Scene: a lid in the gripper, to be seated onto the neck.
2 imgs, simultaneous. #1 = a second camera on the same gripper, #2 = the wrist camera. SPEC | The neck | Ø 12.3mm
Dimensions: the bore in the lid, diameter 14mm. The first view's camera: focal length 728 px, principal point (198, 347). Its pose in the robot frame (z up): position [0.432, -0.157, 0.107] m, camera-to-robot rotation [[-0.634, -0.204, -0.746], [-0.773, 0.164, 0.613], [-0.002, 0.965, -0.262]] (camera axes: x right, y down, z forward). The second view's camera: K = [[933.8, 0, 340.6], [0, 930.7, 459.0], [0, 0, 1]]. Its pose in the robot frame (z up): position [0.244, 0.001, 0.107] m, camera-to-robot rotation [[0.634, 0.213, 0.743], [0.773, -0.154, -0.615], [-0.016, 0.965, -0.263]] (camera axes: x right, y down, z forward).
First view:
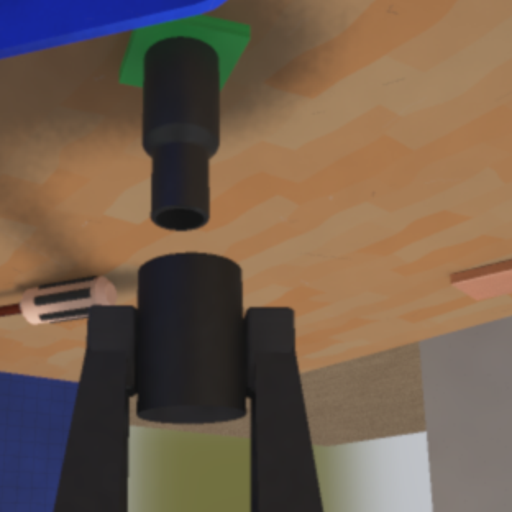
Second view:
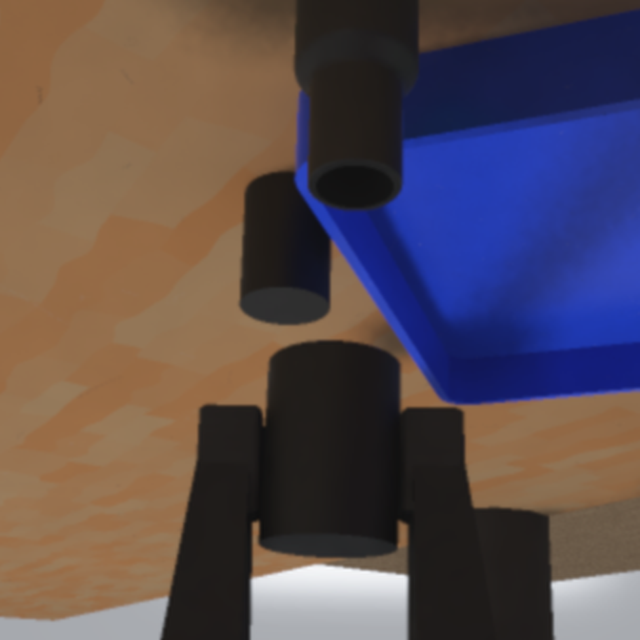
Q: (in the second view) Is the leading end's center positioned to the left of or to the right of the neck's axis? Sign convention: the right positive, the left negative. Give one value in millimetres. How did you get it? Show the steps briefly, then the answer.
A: Leading end at (334, 364), neck at (354, 187)
Gap along the axis ≈ 18.0 mm
Pushed straight on, it lands at (337, 249)
Its miss has a component of 16.5 px to the left
Scale that way ≈ 7.28 px/mm
Offset = 16.5 / 7.28 = 2.3 mm
Answer: -2.3

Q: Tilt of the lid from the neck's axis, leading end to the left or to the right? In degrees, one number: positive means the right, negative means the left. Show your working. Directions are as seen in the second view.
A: Leading end at (334, 364)
20 mm back along its center line: (329, 502)
If it were straight, that would be at (332, 503)
The difference has a component of 2.5 px to the left
At about 7.39 px/mm, that's 2.5 / 7.39 = 0.3 mm
Its tail end leans asin(0.3 / 20) = 1° that way, so its leading end points to the right
Answer: 1

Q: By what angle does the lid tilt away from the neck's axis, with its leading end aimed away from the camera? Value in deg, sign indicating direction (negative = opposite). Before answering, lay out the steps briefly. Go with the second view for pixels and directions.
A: If it were straight, the lid would be seen about 69° from end-on
It's seen about 69° from end-on
Its tail end leans 69 - 69 = 0°
Answer: 0

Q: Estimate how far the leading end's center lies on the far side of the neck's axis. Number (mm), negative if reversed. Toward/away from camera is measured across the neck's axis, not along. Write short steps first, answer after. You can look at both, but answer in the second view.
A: The second view: leading end at (334, 364), neck at (354, 187)
The first view: leading end at (189, 271), neck at (180, 219)
Let g be the gap along the axis, d the offset away from the second view's camera, and s the offset to the right in the second view
s ≈ -2.3 mm
In the second view it looks 24.1 mm out along the axis: 0.85 g + 0.52 d + 0.01 s = 24.1
In the first view it looks 9.2 mm out along the axis: 0.91 g - 0.43 d + 0.01 s = 9.2
Solving: g = 18.1 mm, d = 16.8 mm
Answer: 16.8

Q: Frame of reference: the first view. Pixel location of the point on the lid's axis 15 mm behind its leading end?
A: (190, 352)

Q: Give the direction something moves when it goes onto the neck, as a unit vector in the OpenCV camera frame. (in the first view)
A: [0.00, -0.97, 0.26]

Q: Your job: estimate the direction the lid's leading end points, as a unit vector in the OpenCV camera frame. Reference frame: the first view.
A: [-0.01, -0.97, 0.26]

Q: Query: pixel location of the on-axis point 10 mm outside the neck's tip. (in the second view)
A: (353, 257)

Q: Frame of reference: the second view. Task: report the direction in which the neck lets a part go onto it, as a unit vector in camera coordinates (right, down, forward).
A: [0.02, -0.96, 0.26]

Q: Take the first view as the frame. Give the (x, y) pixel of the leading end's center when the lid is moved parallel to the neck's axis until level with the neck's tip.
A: (190, 180)
